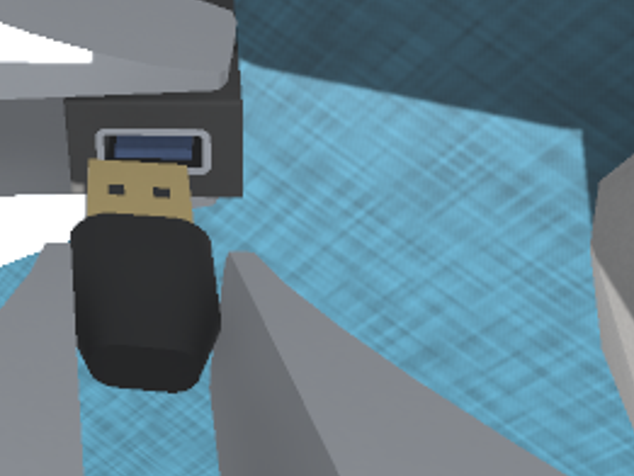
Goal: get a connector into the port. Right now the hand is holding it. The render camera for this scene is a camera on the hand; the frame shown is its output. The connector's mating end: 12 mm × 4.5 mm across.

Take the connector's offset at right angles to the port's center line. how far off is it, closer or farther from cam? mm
farther, 1.6 mm

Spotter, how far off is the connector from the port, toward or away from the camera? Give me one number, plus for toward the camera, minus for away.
-1.6 mm

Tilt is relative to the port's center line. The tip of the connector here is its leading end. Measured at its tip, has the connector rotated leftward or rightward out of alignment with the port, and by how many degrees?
Leftward, 5°

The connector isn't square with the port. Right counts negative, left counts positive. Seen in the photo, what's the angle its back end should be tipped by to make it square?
5°

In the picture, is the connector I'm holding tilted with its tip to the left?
Yes

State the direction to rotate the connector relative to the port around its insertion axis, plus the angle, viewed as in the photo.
counterclockwise, 7°

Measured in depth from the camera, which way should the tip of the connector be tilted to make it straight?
Away from the camera

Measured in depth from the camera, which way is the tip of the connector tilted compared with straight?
Toward the camera

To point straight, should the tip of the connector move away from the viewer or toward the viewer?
away

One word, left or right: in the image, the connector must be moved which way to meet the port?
right
